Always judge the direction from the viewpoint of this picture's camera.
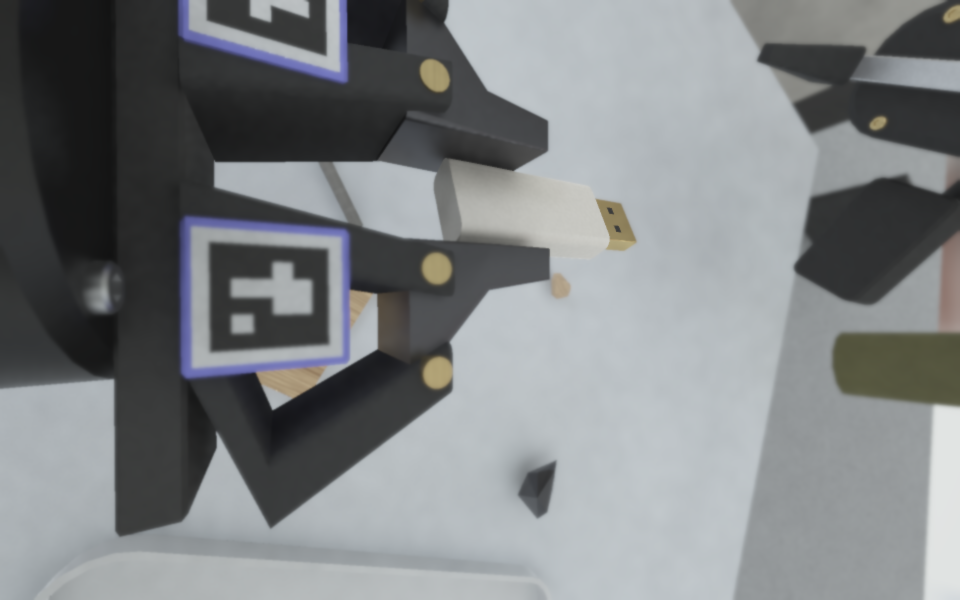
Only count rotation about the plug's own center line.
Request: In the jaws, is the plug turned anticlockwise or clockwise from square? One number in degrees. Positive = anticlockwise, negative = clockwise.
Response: +23.2

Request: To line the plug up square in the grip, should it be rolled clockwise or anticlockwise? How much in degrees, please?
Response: 23.2 degrees clockwise
